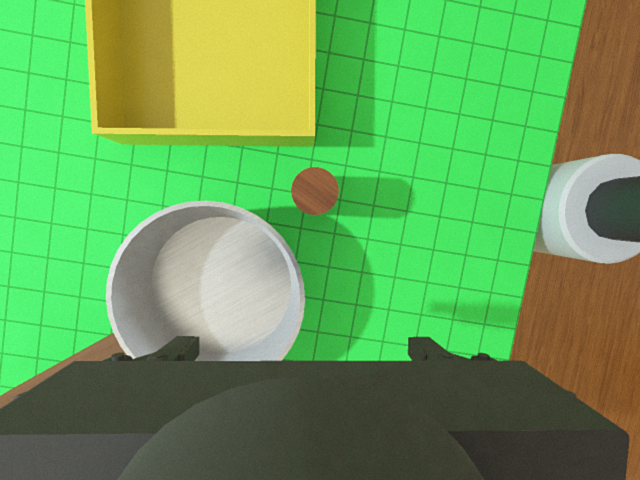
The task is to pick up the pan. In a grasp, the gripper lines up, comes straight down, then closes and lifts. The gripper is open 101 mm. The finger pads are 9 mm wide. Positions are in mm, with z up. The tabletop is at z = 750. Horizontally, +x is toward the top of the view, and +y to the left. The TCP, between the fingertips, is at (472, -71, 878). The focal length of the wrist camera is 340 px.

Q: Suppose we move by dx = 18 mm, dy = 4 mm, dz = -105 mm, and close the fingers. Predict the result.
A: It swings in the fingers, since they grip too far from its center of mass.
